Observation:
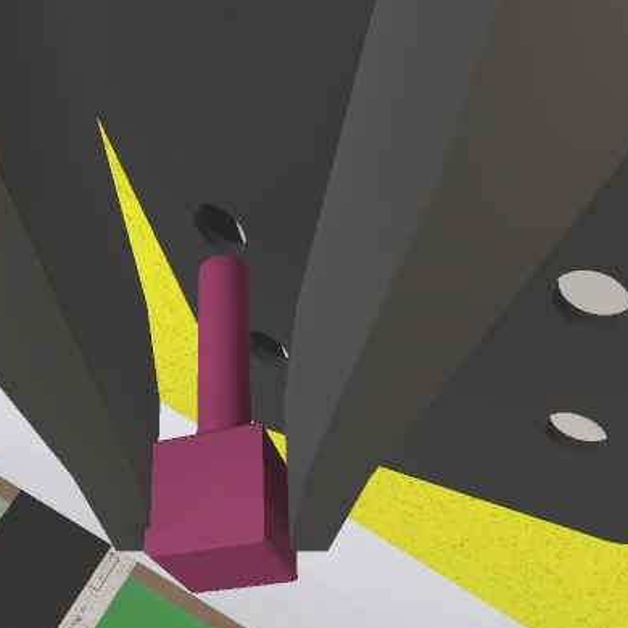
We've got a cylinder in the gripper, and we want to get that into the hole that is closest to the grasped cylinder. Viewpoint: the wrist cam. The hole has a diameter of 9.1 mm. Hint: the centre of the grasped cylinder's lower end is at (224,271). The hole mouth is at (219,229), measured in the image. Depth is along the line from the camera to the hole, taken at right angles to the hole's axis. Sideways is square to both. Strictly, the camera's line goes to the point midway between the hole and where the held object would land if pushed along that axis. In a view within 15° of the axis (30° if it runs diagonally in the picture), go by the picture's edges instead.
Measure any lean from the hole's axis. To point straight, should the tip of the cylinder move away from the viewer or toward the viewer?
toward
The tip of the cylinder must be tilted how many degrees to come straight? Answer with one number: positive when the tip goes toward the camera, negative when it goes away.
+17°
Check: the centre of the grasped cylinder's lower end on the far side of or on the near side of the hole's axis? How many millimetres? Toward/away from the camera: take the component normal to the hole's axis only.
2 mm to the near side
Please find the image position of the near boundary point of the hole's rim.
(229,214)
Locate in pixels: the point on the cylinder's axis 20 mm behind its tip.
(224,388)
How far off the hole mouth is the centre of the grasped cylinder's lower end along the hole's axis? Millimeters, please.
6 mm
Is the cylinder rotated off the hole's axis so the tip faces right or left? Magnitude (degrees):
26 deg left
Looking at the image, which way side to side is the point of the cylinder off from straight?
Left
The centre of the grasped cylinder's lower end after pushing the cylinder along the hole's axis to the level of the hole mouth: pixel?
(244,241)
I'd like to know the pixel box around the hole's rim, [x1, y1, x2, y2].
[192, 203, 245, 253]
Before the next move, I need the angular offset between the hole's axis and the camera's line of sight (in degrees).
57
